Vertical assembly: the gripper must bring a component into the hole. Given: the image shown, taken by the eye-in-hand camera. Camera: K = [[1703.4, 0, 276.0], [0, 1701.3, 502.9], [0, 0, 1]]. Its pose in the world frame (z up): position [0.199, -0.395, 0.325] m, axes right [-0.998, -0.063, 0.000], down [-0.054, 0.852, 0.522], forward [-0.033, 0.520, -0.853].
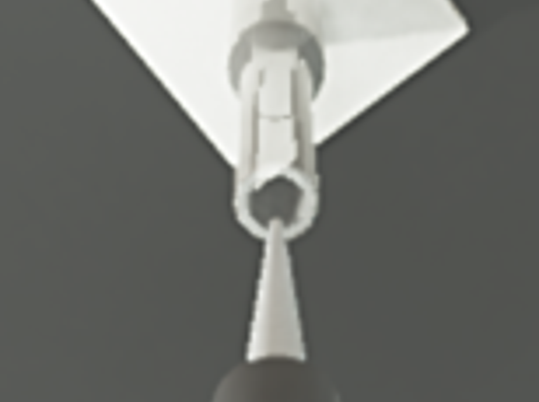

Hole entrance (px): (276,203)
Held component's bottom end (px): (276,224)
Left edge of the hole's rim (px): (246,203)
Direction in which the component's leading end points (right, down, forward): [0.00, -0.52, 0.85]
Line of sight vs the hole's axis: 21°
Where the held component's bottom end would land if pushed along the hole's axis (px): (276,185)
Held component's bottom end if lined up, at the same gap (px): (276,243)
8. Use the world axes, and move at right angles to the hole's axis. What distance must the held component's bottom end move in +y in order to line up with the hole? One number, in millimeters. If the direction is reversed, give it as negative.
2.6
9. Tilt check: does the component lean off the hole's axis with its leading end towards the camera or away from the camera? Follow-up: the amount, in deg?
0°
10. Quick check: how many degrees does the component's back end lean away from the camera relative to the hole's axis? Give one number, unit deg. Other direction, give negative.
0
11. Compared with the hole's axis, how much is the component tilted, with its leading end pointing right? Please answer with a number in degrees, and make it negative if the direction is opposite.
0
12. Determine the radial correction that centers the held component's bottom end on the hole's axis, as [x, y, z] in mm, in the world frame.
[-0.1, 2.6, 0.0]
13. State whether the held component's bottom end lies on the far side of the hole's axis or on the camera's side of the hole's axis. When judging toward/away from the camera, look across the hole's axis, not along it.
Camera's side
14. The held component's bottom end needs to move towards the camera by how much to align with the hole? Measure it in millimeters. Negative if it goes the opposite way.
-2.6
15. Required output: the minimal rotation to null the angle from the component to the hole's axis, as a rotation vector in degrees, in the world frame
[0, 0, 0]
